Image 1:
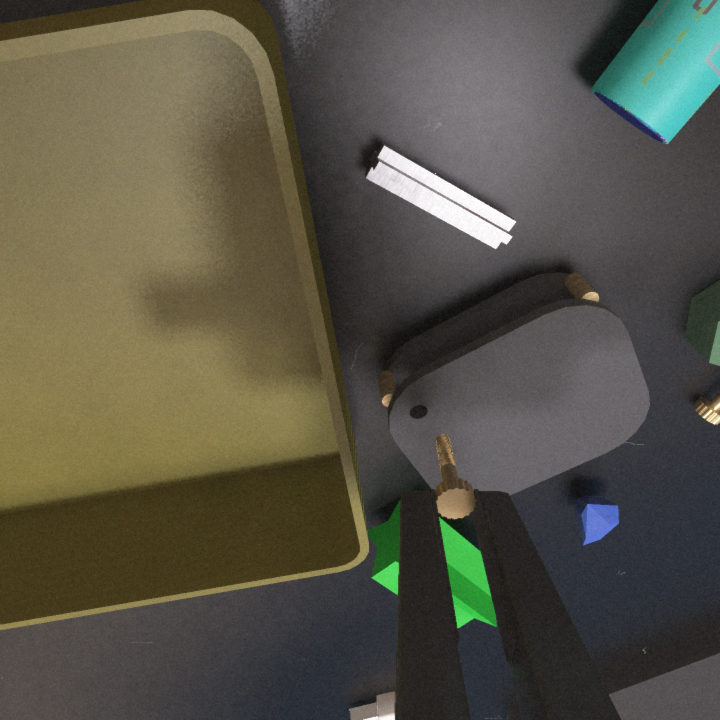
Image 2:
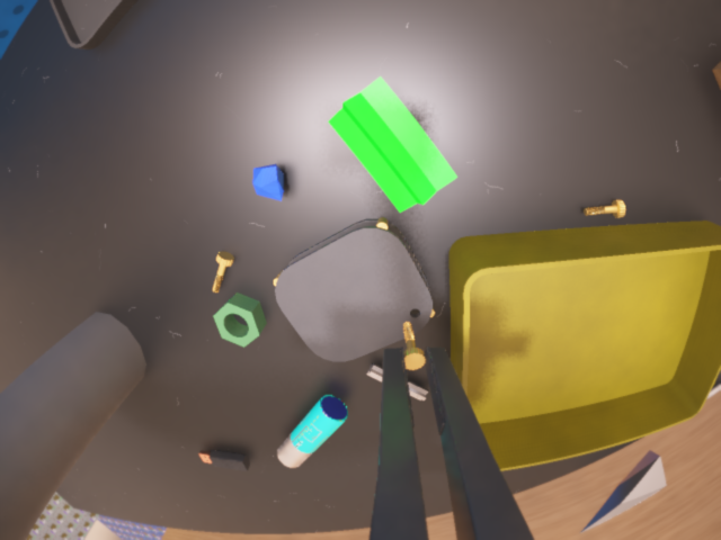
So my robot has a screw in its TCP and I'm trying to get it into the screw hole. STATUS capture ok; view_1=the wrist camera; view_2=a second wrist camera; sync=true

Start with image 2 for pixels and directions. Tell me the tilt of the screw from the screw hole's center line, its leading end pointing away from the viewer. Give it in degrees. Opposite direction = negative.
-8
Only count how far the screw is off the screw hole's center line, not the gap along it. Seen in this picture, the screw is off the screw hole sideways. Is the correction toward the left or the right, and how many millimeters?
Toward the right, 4.2 mm
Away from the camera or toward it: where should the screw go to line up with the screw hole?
Away from it
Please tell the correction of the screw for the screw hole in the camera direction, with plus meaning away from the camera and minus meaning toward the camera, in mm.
+0.6 mm
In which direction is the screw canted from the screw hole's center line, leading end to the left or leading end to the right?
Left
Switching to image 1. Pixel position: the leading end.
(442, 439)
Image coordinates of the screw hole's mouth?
(418, 411)
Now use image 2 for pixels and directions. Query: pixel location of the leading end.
(407, 325)
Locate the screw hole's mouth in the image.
(415, 313)
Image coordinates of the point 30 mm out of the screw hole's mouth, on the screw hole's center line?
(418, 348)
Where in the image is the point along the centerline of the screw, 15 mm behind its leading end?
(411, 346)
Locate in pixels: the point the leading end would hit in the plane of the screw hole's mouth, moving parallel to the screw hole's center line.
(406, 312)
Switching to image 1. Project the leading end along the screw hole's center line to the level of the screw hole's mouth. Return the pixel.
(433, 411)
